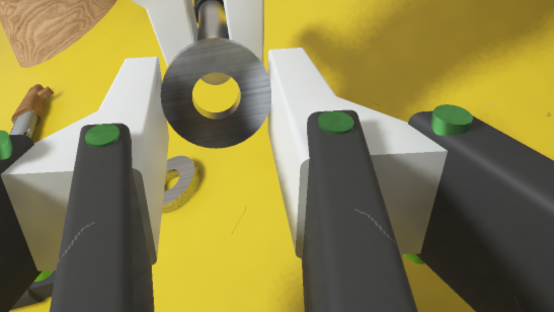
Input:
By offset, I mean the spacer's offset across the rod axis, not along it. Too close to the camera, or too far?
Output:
Too far.

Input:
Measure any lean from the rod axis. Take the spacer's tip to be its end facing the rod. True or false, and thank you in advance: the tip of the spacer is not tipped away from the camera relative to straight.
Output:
False

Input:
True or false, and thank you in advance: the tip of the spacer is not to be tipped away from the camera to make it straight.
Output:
True

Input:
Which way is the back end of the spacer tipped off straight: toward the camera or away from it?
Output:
The back end is tipped toward the camera.
